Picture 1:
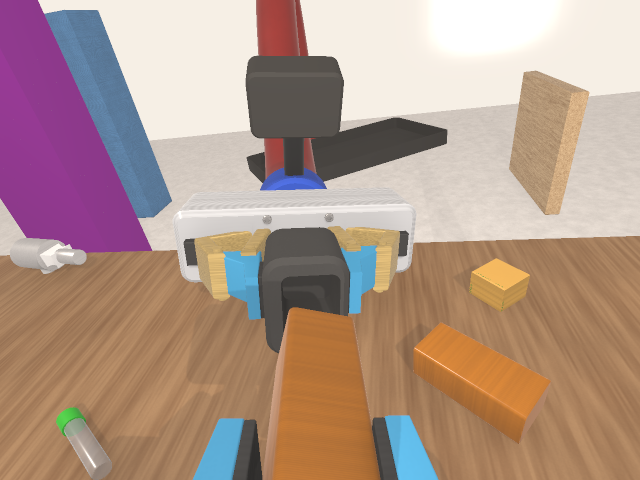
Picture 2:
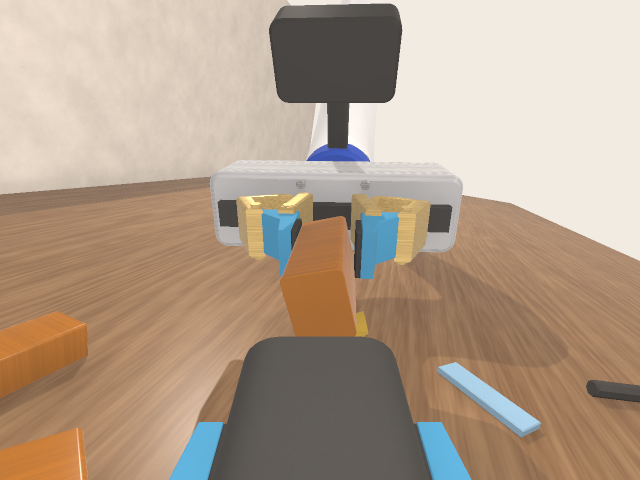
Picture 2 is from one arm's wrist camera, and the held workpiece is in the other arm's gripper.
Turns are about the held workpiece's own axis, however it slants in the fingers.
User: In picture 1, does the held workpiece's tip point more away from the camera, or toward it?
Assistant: away

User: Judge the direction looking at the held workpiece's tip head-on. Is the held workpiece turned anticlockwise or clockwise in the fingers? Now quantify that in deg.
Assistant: anticlockwise, 12.8 degrees
